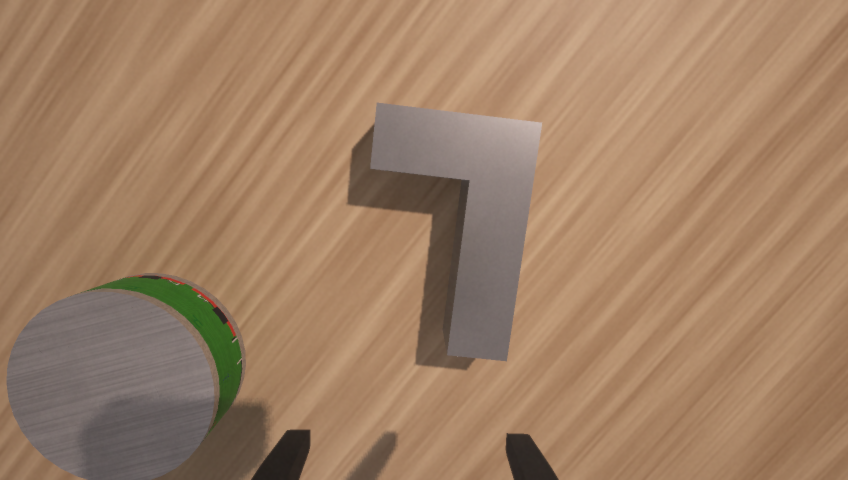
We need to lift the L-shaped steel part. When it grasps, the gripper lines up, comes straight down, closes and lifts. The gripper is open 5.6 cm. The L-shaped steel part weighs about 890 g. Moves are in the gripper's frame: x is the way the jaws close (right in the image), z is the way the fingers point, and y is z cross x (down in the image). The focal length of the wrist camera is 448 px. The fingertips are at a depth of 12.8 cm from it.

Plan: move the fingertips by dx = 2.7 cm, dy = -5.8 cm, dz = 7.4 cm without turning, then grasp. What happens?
It's held firmly, and lifts cleanly.

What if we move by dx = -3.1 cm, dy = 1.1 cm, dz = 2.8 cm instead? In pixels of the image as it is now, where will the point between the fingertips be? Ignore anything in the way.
[321, 420]

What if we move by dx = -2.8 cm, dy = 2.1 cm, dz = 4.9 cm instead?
[338, 416]

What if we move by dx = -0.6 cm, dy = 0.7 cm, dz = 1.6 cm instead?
[391, 429]

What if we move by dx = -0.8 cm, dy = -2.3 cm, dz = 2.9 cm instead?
[388, 326]

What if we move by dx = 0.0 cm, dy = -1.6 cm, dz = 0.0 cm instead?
[410, 386]

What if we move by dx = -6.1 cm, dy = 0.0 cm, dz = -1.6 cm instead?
[162, 473]

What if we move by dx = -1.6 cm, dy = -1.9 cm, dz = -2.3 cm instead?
[341, 418]

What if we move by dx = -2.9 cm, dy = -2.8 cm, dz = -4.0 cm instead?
[254, 419]
